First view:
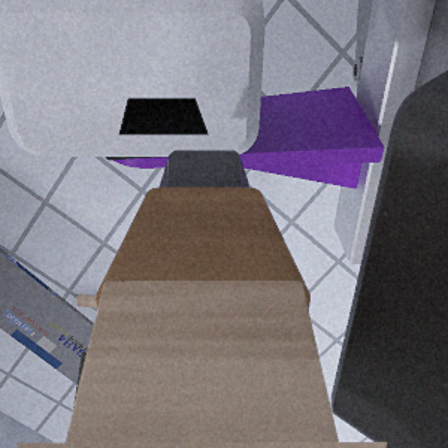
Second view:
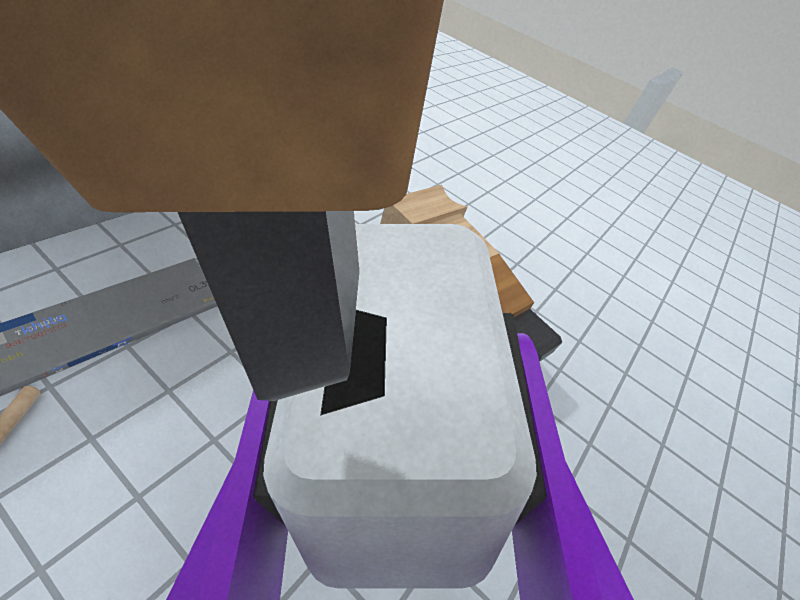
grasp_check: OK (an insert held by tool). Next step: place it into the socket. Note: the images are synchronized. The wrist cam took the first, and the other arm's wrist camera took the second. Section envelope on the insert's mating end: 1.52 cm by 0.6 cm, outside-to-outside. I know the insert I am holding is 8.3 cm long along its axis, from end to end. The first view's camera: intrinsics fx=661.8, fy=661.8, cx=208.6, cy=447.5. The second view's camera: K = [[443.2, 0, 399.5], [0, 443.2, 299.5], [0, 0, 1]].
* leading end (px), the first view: (204,164)
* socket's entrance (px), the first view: (162,116)
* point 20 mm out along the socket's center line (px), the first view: (156,183)
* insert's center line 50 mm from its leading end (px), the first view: (203,403)
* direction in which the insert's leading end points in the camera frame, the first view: [0.00, -0.81, 0.59]
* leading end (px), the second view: (320,333)
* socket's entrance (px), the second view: (357,353)
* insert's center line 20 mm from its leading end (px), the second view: (267,74)
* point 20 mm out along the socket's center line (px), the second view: (340,198)
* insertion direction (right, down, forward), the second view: [0.00, 0.71, 0.70]
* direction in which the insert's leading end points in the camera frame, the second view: [0.01, 0.71, 0.71]
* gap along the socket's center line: 11.7 mm
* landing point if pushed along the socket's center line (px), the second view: (335,409)
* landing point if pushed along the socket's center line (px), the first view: (205,127)

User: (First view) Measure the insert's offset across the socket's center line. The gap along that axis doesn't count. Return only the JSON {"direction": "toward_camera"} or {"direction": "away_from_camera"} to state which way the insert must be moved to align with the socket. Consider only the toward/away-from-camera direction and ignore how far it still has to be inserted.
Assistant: {"direction": "toward_camera"}

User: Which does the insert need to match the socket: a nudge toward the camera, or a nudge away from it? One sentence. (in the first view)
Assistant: It needs a nudge toward the camera.

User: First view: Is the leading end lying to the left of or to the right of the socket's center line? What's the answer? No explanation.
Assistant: right

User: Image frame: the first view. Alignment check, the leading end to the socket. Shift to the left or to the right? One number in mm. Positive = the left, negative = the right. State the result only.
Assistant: 7.3
